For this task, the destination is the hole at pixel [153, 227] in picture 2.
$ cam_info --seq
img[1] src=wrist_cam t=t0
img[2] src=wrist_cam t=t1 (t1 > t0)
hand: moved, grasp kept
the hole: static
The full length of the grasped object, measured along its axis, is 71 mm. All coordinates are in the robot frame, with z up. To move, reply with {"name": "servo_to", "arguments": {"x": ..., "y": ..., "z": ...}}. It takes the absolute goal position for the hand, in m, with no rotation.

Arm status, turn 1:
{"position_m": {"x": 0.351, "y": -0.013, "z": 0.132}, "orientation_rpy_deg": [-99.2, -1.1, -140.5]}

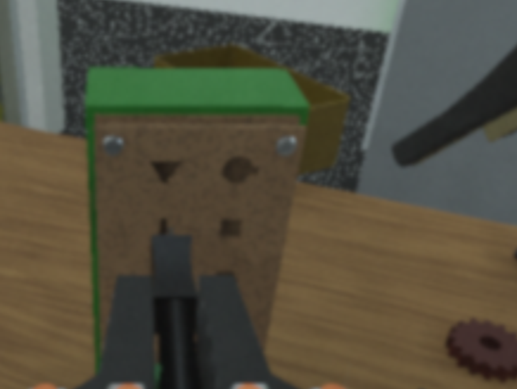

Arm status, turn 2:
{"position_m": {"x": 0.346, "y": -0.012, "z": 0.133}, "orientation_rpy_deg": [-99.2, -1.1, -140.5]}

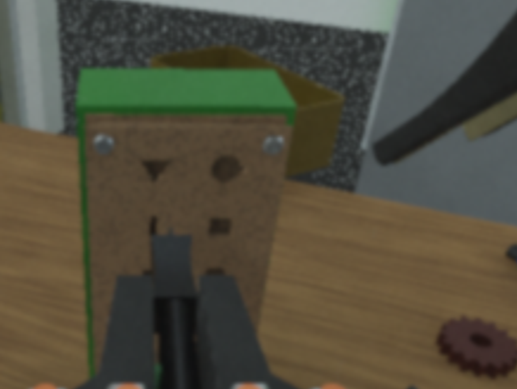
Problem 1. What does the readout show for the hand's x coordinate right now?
0.346
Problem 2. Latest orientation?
[-99.2, -1.1, -140.5]
